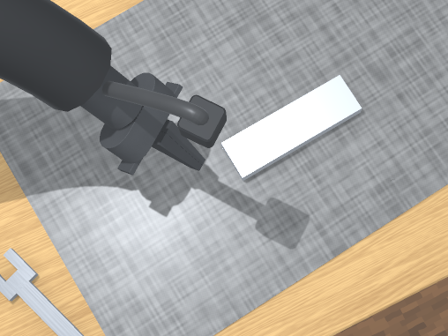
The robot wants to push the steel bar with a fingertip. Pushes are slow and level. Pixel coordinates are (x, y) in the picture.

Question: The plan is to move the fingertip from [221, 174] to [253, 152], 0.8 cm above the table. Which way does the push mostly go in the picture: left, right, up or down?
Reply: right

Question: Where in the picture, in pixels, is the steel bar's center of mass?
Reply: [291, 127]

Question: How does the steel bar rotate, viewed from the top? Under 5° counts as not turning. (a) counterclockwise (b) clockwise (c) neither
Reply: c
